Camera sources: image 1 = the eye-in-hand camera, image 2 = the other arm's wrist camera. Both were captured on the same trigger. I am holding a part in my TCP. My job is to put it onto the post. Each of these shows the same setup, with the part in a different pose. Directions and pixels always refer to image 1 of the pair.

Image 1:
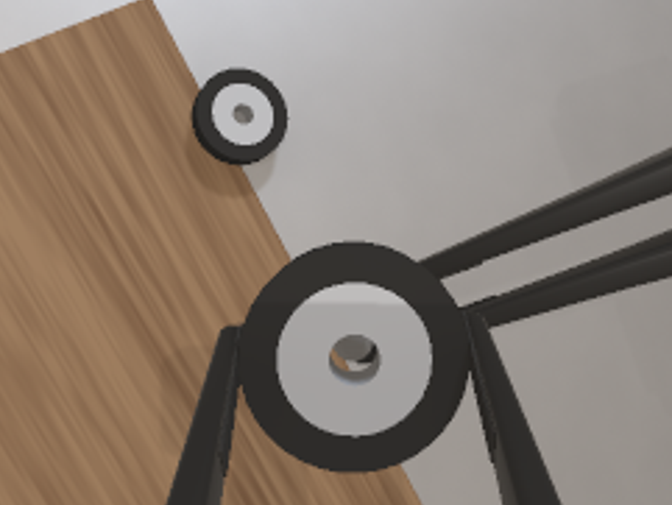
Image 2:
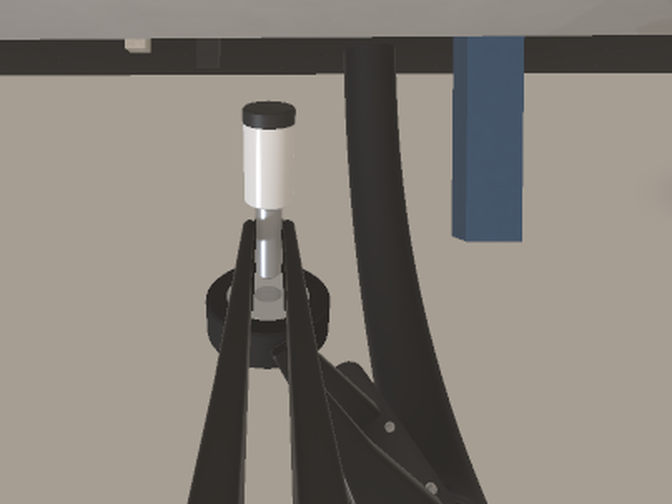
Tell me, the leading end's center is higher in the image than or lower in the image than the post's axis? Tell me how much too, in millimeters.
0.2 mm higher
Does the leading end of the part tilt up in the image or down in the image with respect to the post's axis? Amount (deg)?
0°
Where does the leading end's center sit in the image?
(353, 348)
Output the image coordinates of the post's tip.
(352, 342)
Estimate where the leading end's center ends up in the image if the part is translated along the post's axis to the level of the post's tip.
(352, 341)
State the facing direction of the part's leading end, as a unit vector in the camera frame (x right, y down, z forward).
[-0.05, -0.10, 0.99]
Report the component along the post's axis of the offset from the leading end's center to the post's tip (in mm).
7.5

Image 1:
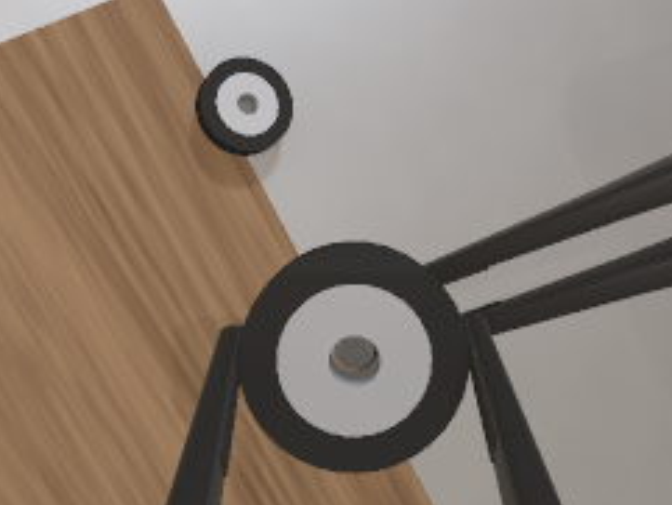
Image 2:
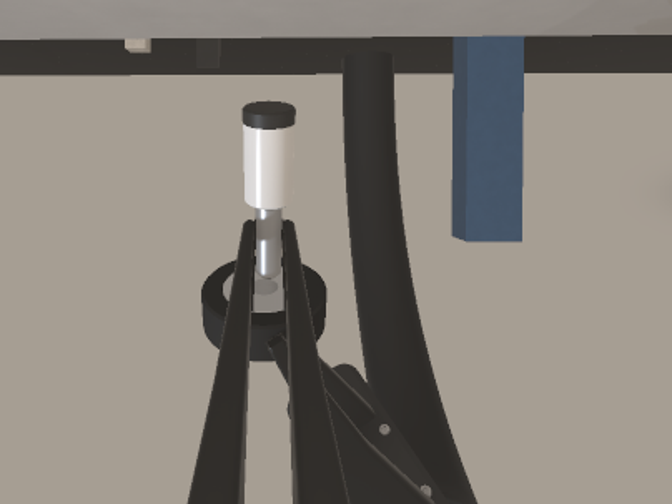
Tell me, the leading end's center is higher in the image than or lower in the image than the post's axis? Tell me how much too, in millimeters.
1.5 mm higher
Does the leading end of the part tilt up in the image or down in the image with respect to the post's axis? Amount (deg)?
0°
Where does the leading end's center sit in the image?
(353, 347)
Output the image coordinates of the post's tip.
(354, 350)
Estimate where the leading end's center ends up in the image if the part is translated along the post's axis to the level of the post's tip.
(353, 343)
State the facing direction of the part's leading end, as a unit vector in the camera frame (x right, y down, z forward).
[-0.04, -0.12, 0.99]
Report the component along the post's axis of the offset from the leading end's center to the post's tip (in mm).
4.4

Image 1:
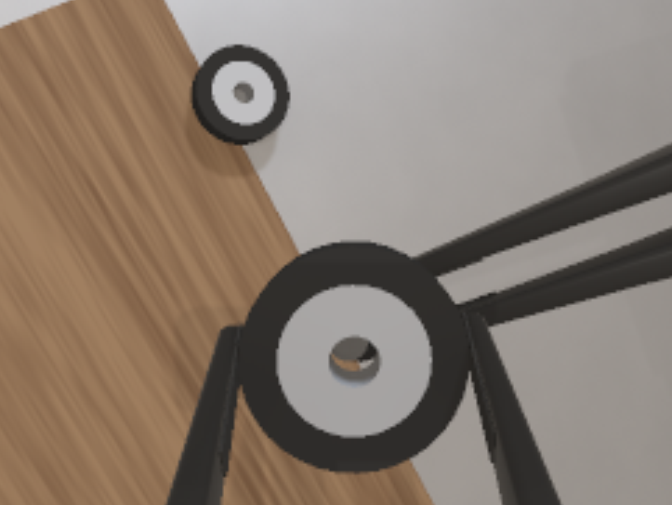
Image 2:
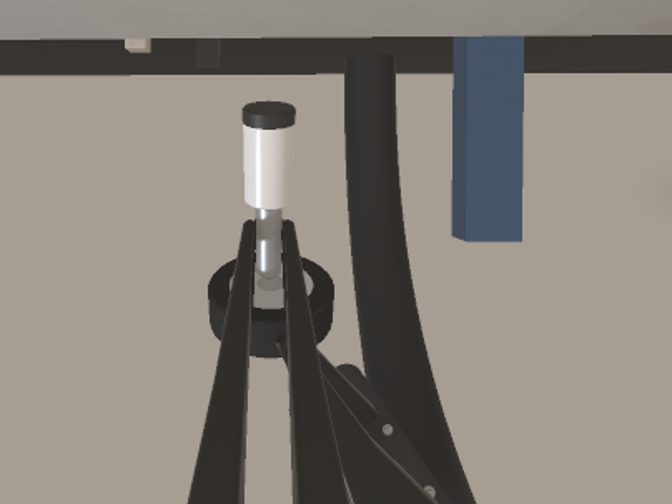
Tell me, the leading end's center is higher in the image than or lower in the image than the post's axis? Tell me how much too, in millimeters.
0.4 mm lower
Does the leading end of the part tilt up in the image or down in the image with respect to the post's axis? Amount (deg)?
0°
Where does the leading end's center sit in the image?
(353, 347)
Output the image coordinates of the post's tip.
(347, 342)
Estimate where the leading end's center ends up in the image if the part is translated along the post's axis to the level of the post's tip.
(353, 344)
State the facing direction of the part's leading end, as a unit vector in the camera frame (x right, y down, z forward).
[-0.04, -0.13, 0.99]
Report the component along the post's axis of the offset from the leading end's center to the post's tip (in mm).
2.5

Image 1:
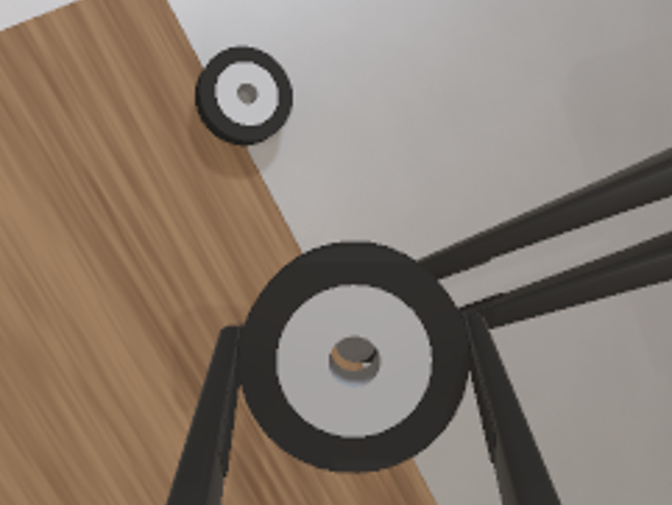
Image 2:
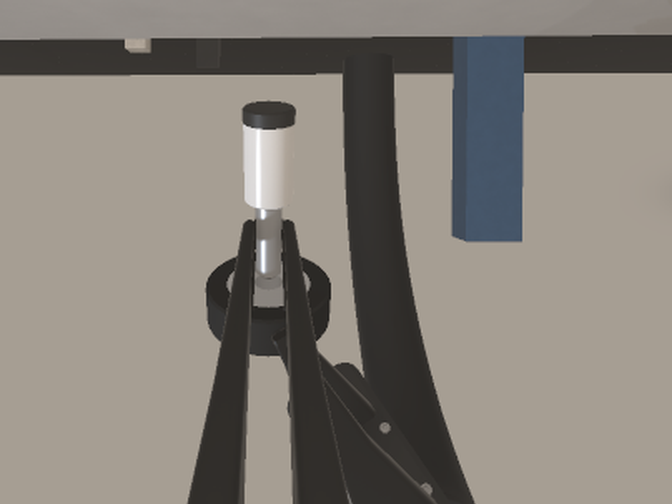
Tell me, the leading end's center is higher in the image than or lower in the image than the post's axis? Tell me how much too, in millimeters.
0.1 mm lower
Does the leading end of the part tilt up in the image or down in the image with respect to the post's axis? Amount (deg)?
0°
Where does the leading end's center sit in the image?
(353, 347)
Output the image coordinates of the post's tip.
(355, 343)
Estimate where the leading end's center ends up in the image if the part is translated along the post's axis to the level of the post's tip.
(353, 344)
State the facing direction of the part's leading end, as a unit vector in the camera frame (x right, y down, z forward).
[-0.04, -0.13, 0.99]
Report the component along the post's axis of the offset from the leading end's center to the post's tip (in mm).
2.9

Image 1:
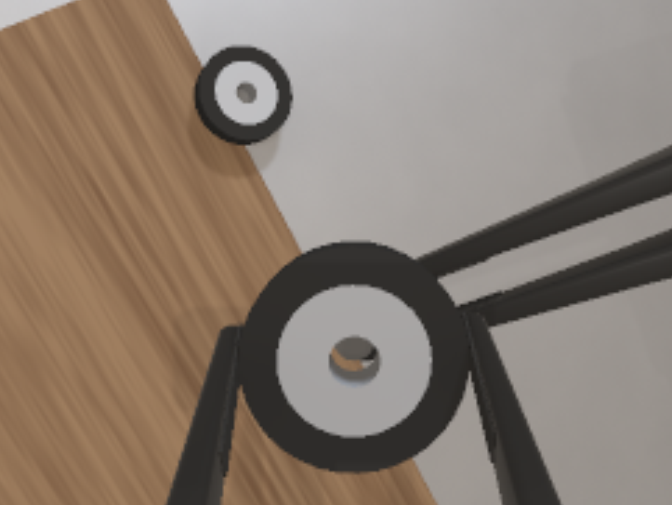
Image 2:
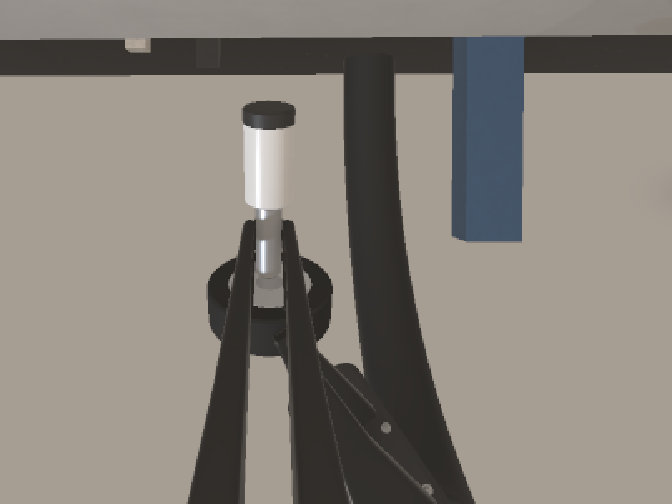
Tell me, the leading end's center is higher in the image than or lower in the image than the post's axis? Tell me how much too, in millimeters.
0.4 mm lower
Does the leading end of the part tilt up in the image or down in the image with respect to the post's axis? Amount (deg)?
0°
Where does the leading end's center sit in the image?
(353, 347)
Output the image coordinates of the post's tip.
(354, 342)
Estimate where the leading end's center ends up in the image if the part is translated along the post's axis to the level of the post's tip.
(353, 344)
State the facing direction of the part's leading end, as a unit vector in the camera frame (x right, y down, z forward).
[-0.04, -0.13, 0.99]
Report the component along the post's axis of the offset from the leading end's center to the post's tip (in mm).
2.9
